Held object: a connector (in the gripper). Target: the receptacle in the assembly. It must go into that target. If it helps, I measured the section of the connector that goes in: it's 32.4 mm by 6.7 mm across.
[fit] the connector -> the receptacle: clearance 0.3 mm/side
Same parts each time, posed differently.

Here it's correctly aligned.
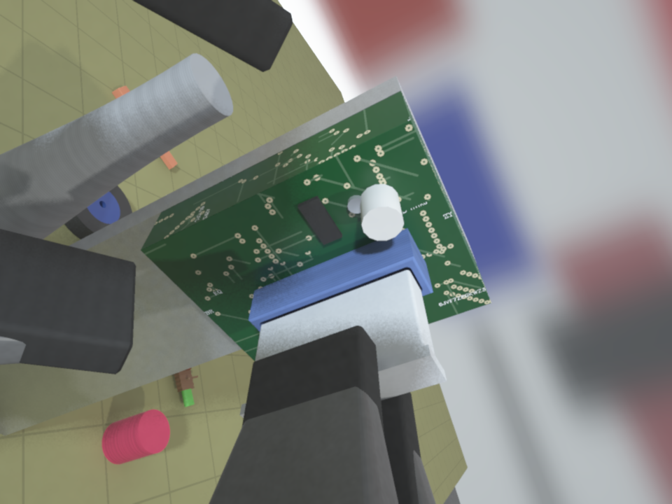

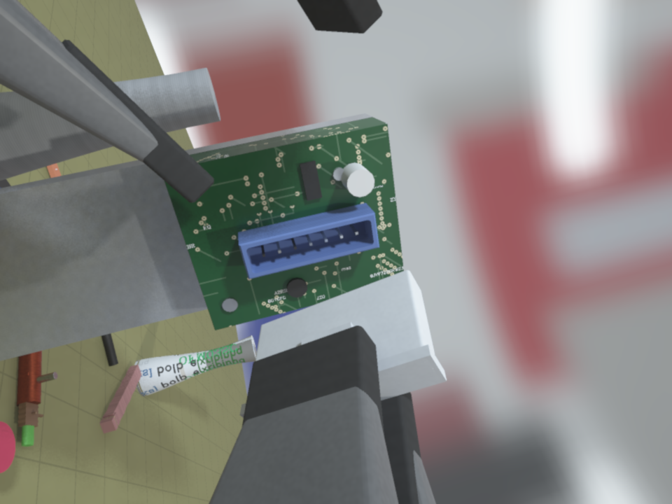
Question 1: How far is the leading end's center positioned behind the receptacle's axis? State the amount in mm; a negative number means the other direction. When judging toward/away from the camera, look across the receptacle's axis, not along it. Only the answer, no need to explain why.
0.1
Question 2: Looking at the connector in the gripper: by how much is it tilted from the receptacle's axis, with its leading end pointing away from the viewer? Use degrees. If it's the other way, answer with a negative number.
-11
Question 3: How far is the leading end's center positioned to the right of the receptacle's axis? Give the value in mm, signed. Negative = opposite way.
0.1
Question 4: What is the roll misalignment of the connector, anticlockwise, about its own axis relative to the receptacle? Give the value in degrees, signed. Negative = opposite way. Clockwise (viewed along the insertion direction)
20
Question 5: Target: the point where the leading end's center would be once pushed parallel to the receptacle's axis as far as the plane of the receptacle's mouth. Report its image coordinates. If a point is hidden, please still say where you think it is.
[312, 246]
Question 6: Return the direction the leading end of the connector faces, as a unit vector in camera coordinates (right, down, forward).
[0.00, -0.62, 0.78]

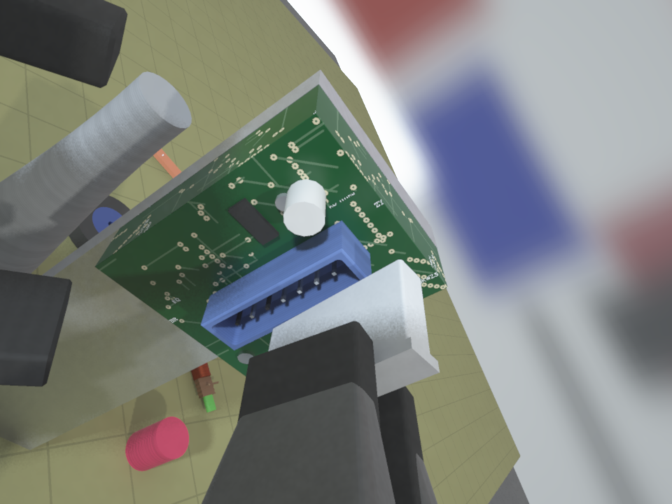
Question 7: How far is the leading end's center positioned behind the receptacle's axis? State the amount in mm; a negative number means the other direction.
-2.2
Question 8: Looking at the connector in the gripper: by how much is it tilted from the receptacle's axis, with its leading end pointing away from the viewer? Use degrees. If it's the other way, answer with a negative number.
-2
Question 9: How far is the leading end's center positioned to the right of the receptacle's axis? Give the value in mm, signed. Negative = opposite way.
11.7
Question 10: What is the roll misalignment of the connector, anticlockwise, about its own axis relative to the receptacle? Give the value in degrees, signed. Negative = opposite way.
5
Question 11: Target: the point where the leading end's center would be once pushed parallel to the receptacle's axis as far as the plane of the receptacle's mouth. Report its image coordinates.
[341, 301]
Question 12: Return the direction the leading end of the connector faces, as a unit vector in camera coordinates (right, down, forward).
[0.06, -0.64, 0.76]

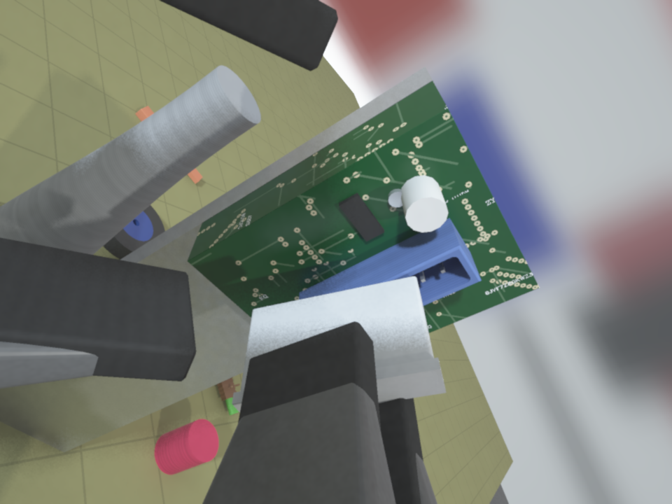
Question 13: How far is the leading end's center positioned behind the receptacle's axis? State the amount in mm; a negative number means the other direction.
-1.6
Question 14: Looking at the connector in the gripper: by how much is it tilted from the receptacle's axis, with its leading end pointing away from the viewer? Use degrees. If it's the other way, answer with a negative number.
-4
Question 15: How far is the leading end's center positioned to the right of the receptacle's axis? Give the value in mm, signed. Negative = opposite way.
-9.7
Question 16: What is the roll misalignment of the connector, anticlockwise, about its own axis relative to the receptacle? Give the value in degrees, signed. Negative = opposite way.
-17
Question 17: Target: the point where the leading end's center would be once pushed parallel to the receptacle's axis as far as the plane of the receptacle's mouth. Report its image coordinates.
[335, 301]
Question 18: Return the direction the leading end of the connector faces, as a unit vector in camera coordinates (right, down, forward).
[-0.02, -0.68, 0.74]

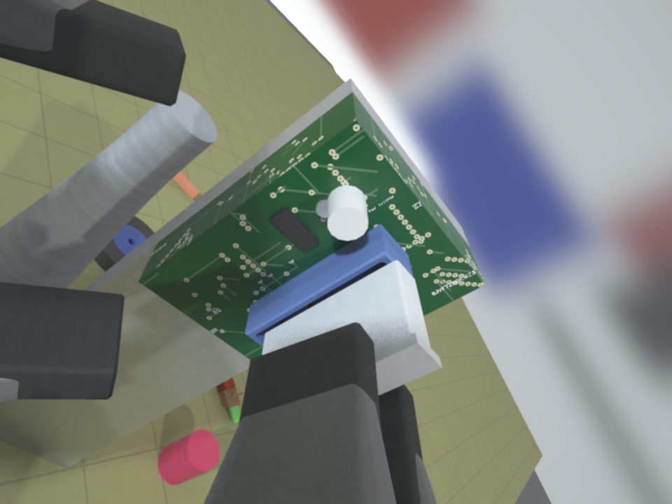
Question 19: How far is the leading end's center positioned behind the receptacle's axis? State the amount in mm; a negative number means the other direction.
-2.3
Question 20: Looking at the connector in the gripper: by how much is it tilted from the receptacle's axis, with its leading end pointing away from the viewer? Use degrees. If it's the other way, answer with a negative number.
0
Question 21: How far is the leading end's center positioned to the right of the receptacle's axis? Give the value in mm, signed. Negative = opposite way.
2.1
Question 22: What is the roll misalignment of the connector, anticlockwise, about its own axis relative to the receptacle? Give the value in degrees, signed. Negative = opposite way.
-1
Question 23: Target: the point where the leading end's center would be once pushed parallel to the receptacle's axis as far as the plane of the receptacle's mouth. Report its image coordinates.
[336, 302]
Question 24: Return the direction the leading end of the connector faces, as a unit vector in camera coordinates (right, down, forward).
[-0.01, -0.61, 0.79]

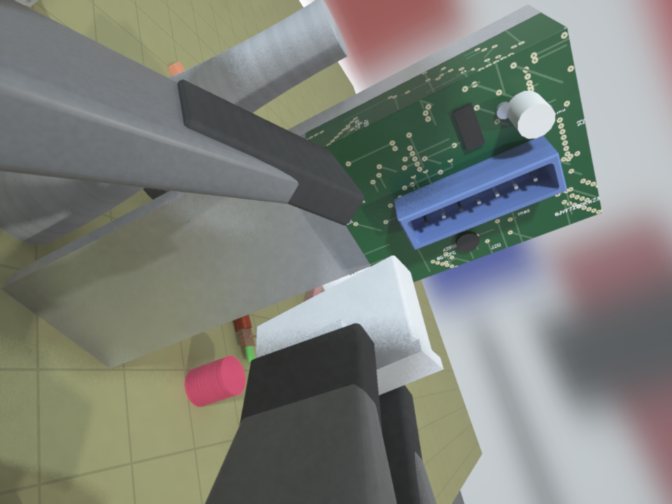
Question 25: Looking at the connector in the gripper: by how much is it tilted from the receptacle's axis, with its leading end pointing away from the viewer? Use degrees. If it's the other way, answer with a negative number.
-8
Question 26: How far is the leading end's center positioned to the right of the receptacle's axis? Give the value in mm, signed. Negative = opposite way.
-34.2
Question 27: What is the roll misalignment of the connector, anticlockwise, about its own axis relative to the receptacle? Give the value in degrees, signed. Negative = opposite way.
8
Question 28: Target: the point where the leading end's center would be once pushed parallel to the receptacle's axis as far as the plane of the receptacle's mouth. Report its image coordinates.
[330, 230]
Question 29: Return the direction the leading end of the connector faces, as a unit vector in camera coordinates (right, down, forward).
[-0.09, -0.71, 0.70]

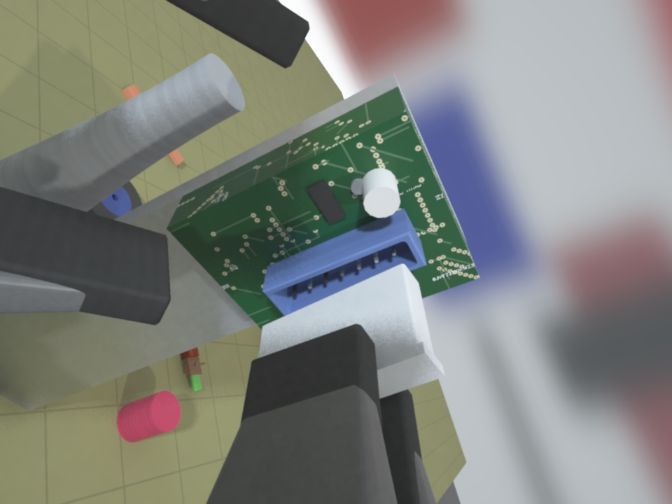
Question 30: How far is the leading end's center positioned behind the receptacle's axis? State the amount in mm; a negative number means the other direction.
-4.0
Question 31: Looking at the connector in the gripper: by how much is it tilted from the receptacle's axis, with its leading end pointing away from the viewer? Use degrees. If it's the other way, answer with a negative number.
-2
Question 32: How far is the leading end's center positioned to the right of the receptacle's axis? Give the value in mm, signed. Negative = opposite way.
-1.2
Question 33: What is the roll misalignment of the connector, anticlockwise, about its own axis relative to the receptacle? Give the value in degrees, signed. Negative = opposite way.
5
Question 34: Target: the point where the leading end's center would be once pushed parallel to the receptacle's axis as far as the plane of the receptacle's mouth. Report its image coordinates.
[336, 265]
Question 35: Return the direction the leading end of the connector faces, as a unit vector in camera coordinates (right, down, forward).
[-0.01, -0.65, 0.76]
